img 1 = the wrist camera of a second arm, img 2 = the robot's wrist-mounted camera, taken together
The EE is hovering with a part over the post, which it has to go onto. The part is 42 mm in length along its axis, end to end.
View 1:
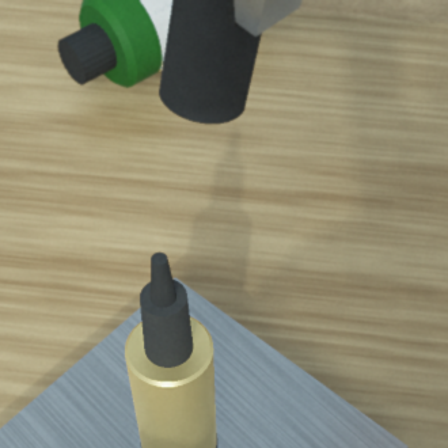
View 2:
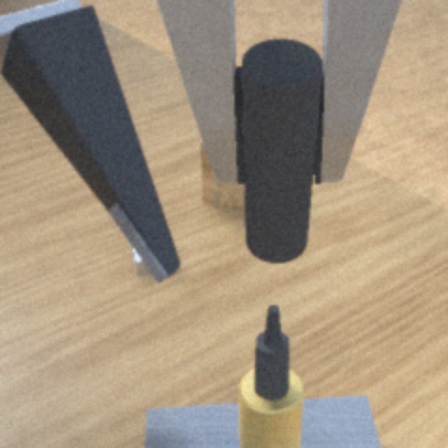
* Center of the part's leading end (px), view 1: [202, 100]
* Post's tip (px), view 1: [159, 258]
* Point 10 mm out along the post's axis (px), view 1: [154, 216]
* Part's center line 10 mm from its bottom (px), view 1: [214, 34]
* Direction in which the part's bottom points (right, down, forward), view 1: [-0.18, 0.68, 0.71]
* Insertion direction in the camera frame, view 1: [0.01, 0.55, 0.83]
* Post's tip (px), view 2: [273, 308]
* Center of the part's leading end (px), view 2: [276, 240]
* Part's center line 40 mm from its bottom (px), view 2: [281, 70]
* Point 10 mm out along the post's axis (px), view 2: [274, 273]
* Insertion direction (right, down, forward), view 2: [-0.02, 0.82, 0.58]
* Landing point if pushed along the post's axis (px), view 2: [273, 339]
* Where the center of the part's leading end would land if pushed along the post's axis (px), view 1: [206, 224]

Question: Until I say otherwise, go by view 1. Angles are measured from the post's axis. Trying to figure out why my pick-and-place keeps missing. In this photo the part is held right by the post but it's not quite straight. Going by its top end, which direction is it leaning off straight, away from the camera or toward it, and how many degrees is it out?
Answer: Away from the camera, 9°

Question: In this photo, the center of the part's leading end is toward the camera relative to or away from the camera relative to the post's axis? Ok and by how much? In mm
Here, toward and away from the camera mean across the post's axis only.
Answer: Away, 6 mm

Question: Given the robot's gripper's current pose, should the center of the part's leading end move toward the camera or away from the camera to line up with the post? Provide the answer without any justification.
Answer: Toward

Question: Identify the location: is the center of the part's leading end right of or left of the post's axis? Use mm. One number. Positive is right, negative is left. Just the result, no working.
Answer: +8
